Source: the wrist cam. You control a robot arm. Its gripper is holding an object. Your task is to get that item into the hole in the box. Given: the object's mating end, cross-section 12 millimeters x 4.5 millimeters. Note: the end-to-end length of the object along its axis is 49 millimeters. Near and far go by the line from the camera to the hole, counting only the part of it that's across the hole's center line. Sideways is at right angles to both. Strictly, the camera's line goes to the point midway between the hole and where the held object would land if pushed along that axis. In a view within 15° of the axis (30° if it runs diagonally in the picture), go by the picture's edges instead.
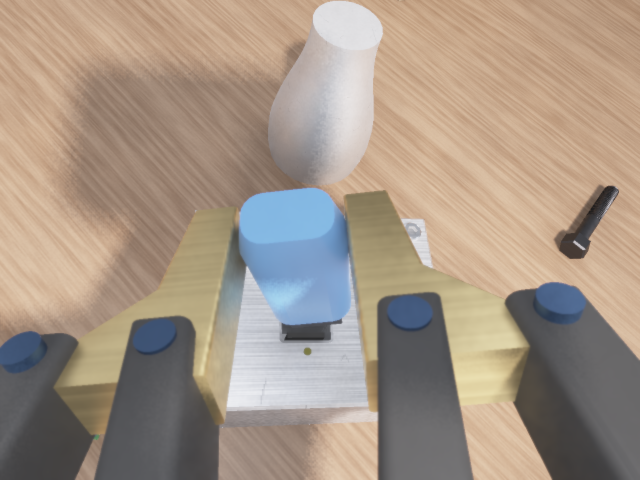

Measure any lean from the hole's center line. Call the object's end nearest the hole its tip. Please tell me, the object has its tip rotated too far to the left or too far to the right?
Too far to the right.

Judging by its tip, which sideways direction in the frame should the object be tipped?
Left

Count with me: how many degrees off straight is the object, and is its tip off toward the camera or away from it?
8 degrees, away from the camera.

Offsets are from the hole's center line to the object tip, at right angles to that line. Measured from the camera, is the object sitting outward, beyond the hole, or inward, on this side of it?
Outward

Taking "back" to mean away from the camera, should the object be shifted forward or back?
forward

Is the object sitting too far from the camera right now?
Yes
